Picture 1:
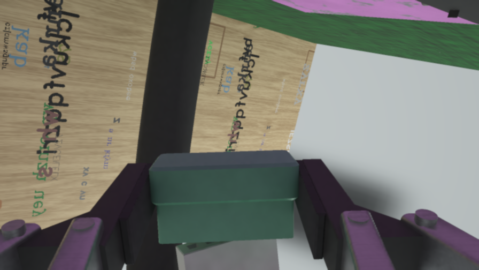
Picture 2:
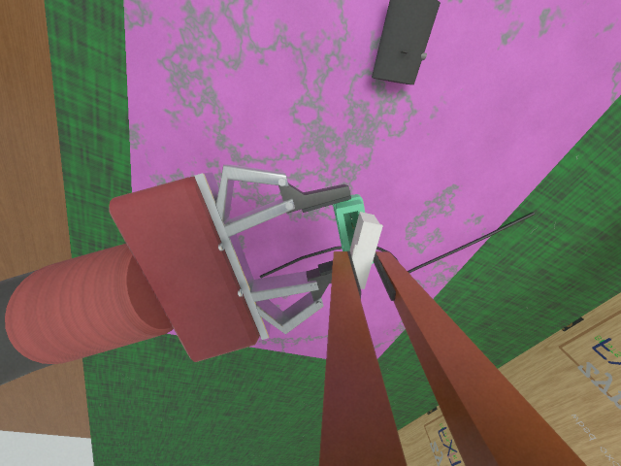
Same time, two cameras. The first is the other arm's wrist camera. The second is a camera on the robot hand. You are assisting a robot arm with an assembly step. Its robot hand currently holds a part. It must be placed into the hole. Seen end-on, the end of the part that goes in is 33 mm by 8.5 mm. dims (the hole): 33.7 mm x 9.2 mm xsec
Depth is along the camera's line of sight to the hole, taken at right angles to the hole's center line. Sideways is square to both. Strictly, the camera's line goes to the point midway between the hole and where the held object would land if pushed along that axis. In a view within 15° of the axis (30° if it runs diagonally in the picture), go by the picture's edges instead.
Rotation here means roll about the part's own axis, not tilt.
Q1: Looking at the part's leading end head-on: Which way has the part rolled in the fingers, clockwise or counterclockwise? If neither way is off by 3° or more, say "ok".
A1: counterclockwise
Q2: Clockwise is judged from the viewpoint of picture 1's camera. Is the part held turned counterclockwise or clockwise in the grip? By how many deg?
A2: counterclockwise, 11°
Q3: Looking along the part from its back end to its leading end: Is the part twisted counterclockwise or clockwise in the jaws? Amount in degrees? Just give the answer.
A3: clockwise, 11°
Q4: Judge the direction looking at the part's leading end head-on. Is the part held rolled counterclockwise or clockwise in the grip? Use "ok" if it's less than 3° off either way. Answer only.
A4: counterclockwise
